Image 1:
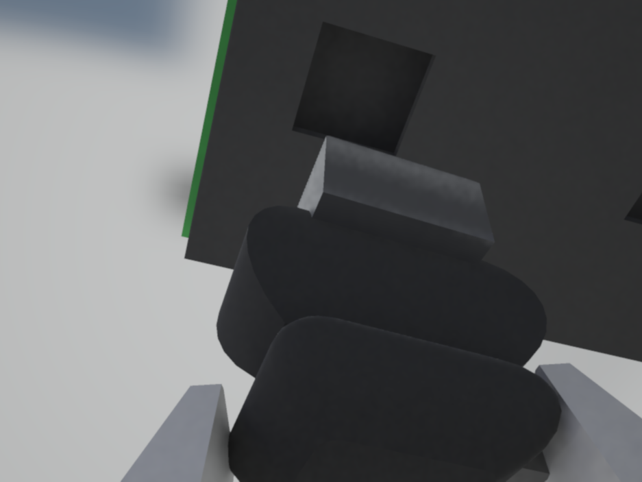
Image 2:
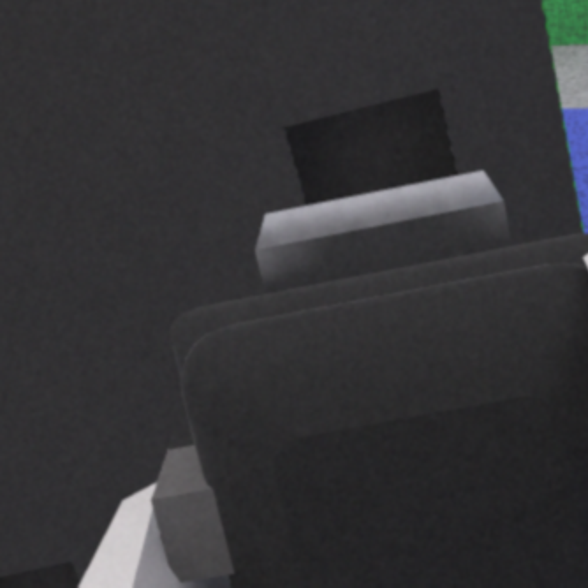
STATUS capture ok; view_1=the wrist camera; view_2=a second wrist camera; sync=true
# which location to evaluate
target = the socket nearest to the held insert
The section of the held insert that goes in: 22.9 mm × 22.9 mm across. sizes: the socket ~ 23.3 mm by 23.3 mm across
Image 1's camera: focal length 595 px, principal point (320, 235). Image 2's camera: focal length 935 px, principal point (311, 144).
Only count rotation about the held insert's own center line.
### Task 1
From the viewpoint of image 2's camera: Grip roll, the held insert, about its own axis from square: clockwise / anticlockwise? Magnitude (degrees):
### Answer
Clockwise, 20.4 deg
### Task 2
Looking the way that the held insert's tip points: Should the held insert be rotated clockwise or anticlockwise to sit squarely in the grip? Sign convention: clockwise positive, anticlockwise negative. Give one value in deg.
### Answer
-20.4
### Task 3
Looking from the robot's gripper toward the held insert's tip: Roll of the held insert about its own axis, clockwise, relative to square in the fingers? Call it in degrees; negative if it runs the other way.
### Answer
20.4
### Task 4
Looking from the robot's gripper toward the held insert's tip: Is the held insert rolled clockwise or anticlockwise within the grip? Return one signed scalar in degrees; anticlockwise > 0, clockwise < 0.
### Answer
-20.4
